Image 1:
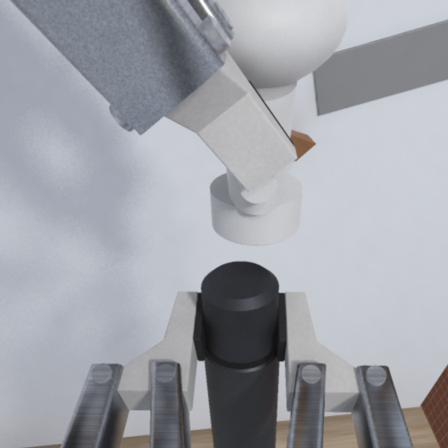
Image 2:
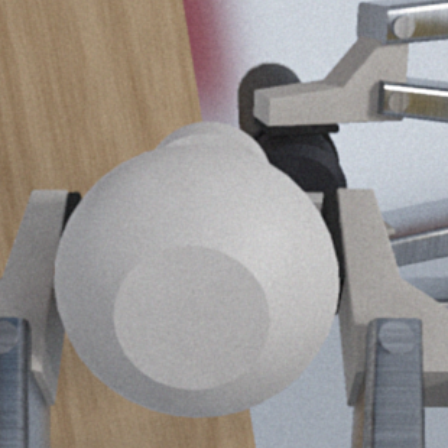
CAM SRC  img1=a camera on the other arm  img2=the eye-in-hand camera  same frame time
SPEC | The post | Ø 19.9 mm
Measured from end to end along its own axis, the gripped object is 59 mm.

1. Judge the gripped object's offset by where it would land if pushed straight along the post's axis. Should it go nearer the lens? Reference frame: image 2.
No

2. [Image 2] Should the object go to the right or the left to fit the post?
It should go to the right.
